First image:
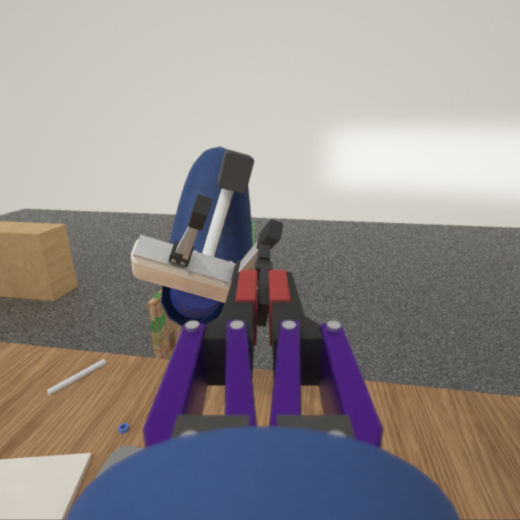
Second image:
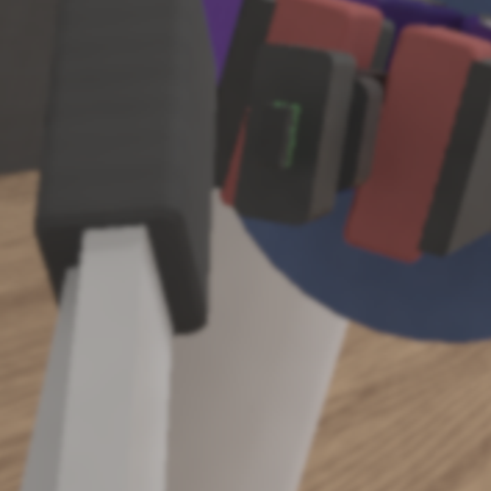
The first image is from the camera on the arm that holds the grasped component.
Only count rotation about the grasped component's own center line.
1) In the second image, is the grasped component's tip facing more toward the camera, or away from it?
toward
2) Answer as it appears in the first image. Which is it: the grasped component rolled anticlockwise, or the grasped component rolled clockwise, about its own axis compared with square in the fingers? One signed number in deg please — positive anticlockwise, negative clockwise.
-7.2
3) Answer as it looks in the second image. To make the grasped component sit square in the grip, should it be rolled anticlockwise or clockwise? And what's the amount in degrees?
7.2 degrees clockwise
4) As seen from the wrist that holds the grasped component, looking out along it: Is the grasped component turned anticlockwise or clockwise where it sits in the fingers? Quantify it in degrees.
7.2 degrees clockwise
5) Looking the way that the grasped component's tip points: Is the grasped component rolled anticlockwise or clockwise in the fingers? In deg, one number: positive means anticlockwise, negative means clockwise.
-7.2
